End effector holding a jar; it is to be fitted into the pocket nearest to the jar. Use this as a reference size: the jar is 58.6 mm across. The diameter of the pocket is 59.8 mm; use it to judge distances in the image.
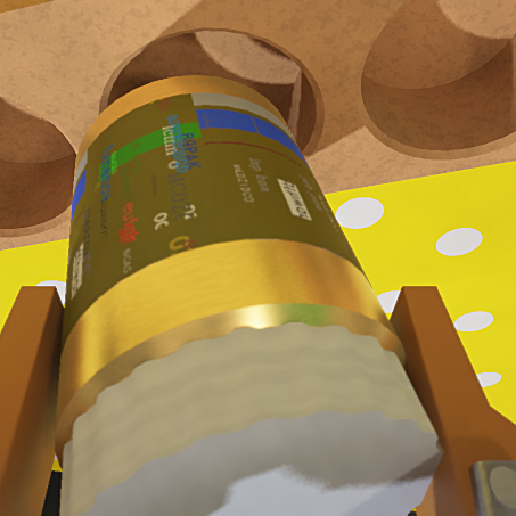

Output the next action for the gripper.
Tilt the jar's tail end 10 deg left and 7 deg away from the camera, pivoting on its leading end. Shift the jar 7 mm right and 5 mm towards the camera. Then slide it straight in.
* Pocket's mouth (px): [212, 125]
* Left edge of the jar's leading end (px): [83, 175]
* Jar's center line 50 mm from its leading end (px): [220, 326]
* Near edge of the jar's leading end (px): [185, 78]
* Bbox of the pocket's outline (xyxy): [106, 35, 317, 196]
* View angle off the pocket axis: 41 deg
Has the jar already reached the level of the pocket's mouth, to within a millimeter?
No
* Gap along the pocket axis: 12 mm
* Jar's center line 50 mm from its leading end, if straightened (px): [177, 347]
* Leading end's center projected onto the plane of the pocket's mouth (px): [188, 137]
